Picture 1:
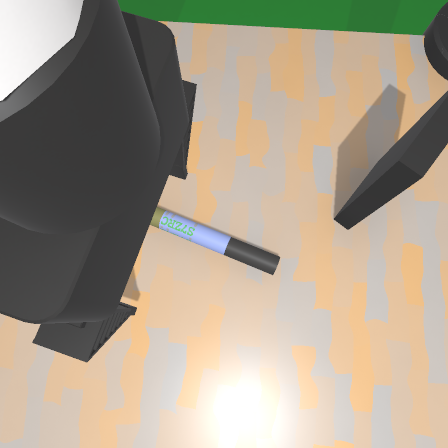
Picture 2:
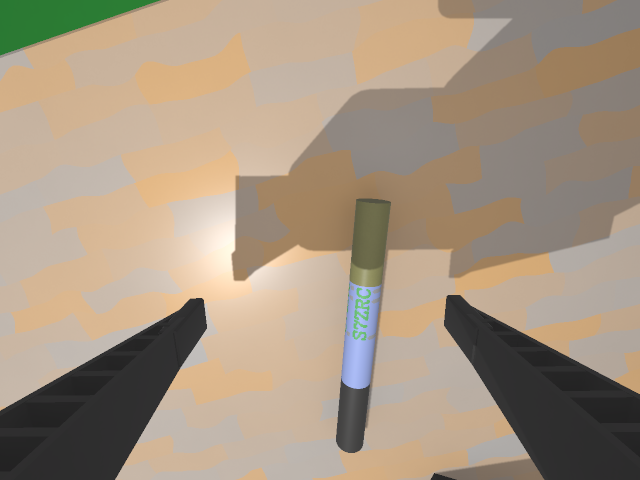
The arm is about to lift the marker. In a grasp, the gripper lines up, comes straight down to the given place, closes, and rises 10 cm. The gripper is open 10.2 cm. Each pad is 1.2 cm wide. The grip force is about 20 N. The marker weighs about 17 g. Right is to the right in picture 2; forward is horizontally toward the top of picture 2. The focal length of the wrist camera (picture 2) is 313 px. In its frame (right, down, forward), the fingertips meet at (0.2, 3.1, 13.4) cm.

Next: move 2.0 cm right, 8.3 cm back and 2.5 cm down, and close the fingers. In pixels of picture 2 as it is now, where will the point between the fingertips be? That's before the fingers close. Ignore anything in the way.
(358, 422)

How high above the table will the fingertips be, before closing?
0.8 cm

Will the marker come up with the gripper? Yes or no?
Yes

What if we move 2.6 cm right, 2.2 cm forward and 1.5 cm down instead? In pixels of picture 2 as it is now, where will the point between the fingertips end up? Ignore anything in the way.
(382, 252)

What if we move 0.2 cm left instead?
(320, 312)
